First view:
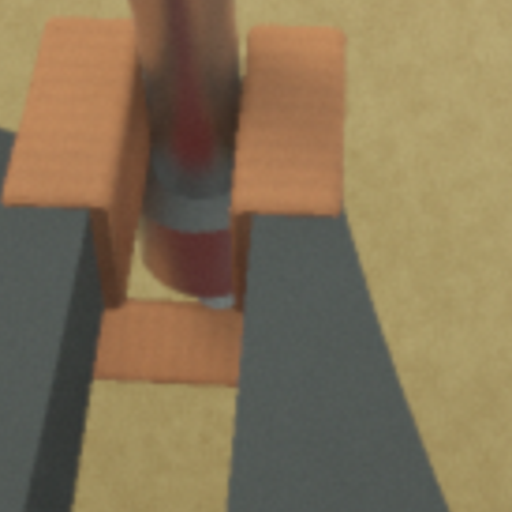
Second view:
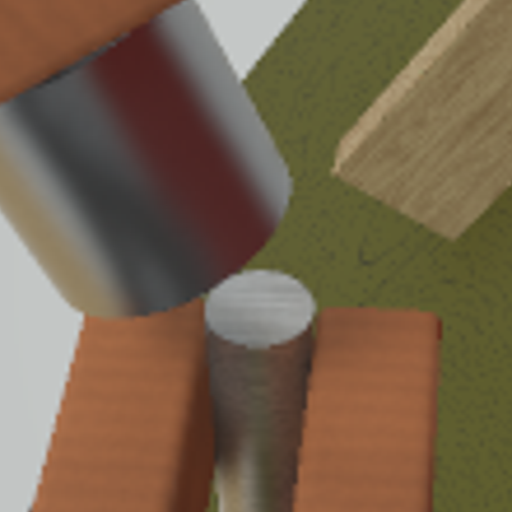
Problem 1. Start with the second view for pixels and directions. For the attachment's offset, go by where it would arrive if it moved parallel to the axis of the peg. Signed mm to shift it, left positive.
-6.7 mm

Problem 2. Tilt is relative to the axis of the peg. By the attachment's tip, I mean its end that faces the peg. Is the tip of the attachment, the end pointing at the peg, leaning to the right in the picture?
Yes

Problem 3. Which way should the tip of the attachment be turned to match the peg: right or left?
Left

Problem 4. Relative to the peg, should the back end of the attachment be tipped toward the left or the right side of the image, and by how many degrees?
Toward the right side, 22 degrees
